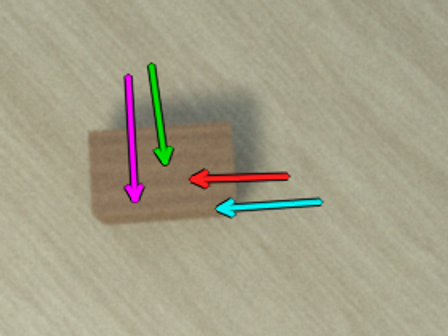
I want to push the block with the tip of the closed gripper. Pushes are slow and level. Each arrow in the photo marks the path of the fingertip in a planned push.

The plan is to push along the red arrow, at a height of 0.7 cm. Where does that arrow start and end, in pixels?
From (286, 176) to (193, 179)

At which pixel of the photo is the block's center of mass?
(165, 175)

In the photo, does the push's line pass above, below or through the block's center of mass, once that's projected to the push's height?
Through it

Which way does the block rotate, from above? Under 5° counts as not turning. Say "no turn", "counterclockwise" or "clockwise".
no turn
